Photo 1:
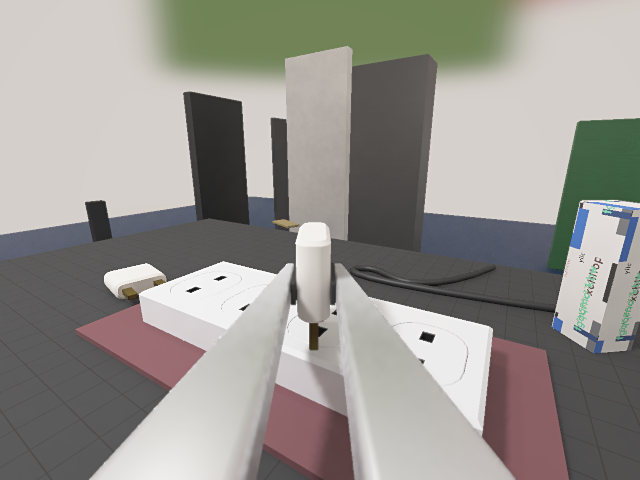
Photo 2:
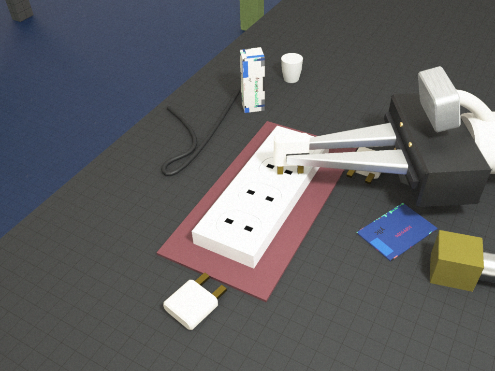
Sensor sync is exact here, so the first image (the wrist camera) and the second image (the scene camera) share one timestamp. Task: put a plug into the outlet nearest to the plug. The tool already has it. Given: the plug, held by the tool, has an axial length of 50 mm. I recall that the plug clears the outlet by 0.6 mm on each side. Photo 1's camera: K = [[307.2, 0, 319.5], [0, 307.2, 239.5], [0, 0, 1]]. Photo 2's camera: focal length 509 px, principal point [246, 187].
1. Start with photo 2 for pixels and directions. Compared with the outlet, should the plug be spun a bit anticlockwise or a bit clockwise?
clockwise

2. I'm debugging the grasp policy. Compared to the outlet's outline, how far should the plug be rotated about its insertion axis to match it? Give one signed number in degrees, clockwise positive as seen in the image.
31°

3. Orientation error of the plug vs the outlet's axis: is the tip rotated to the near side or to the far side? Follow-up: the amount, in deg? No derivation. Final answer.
0°

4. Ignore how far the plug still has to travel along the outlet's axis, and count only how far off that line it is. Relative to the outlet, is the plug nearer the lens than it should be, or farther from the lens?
Nearer

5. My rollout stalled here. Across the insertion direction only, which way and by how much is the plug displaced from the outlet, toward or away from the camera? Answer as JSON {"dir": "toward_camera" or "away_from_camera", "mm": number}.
{"dir": "toward_camera", "mm": 6}

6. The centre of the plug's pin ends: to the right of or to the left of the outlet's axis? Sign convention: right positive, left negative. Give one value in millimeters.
12
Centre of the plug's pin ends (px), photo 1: [314, 332]
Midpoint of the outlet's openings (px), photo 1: [329, 321]
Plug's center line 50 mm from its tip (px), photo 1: [313, 231]
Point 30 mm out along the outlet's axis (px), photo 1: [330, 266]
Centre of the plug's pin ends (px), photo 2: [290, 173]
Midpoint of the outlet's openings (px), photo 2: [279, 169]
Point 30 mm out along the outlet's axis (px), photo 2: [279, 148]
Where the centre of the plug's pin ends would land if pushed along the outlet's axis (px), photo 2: [290, 173]
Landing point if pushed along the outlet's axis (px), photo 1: [314, 333]
